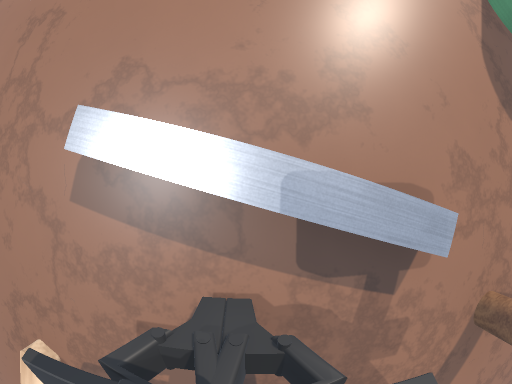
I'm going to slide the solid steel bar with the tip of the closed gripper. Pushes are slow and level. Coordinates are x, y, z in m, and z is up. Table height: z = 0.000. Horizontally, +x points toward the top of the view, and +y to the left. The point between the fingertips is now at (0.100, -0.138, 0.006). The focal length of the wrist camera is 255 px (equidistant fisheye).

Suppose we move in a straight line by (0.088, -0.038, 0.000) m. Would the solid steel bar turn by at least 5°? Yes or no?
Yes

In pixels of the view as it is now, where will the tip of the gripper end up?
(322, 91)

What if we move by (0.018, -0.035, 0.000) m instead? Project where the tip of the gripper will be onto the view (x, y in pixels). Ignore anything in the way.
(317, 266)

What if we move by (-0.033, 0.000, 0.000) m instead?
(230, 372)

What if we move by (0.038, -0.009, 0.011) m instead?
(248, 218)

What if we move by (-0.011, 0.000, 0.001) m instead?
(228, 334)
